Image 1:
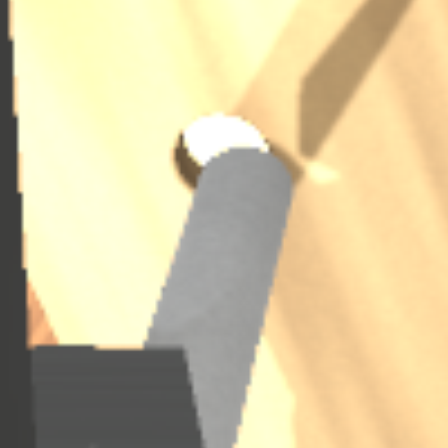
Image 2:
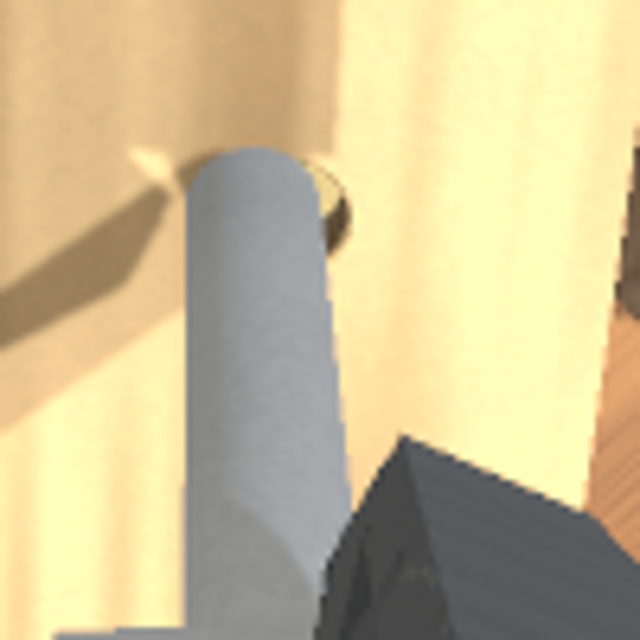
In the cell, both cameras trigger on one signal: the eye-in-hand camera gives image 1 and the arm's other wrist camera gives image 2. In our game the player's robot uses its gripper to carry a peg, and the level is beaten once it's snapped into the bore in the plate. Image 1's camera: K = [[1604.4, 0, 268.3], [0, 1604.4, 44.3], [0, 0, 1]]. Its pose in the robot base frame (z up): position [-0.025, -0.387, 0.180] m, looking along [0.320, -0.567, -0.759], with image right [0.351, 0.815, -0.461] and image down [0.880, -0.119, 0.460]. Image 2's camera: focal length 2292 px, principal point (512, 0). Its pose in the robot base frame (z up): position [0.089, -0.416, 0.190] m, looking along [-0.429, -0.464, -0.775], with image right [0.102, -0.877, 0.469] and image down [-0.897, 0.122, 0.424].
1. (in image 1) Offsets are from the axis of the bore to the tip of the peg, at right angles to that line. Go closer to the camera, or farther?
Closer.
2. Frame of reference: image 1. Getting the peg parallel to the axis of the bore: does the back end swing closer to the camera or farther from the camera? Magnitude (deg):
Closer, 2.1 degrees
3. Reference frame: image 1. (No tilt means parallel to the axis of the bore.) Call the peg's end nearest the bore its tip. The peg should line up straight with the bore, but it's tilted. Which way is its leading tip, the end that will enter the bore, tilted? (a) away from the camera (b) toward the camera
b
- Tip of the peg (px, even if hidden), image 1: (247, 182)
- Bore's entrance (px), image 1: (221, 160)
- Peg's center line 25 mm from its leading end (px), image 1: (193, 374)
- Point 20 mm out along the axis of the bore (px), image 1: (177, 293)
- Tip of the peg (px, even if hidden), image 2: (252, 200)
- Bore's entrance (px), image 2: (279, 220)
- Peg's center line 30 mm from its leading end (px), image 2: (270, 542)
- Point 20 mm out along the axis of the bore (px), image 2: (286, 440)
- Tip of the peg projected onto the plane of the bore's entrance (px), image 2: (252, 189)
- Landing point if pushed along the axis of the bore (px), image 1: (249, 176)
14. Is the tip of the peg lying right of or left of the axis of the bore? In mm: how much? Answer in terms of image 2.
Left, 1.5 mm
